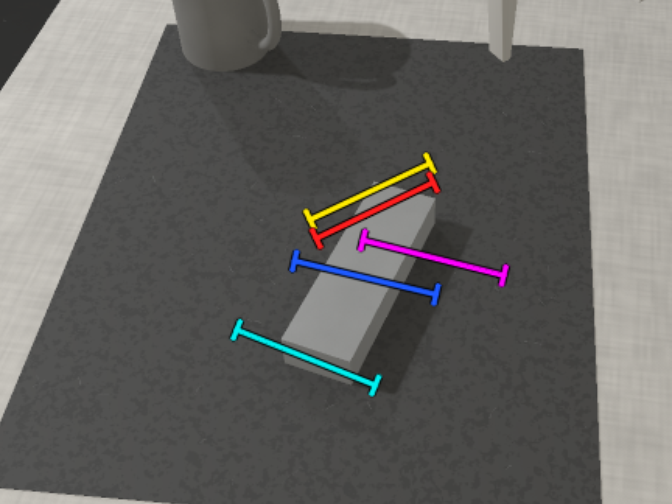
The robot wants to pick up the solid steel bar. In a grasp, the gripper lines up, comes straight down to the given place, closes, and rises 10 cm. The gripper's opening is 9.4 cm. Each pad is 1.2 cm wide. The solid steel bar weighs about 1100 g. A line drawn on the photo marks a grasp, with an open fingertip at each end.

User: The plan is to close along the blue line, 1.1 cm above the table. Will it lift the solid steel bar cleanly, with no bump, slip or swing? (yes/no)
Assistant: yes
